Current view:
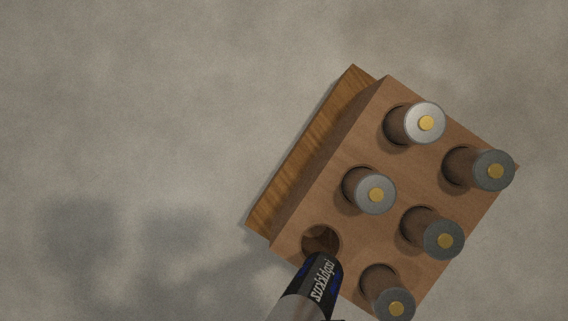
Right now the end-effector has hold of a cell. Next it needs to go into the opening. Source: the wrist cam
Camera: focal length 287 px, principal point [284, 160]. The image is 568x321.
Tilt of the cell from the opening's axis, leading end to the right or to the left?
Right
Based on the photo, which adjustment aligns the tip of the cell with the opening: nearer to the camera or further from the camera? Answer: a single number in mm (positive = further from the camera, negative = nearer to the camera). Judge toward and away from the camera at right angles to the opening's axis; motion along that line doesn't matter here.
-6.0
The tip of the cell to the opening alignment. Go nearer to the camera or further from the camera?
Nearer
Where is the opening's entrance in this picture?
[320, 245]
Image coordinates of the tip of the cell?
[322, 271]
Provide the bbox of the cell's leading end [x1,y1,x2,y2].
[303, 251, 343, 290]
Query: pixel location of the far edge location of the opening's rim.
[326, 263]
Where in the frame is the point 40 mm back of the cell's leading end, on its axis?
[301, 316]
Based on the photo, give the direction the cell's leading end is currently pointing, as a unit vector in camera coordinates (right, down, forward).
[0.33, -0.08, 0.94]
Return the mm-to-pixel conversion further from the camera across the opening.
1.7
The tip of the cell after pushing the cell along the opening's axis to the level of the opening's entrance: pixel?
[318, 256]
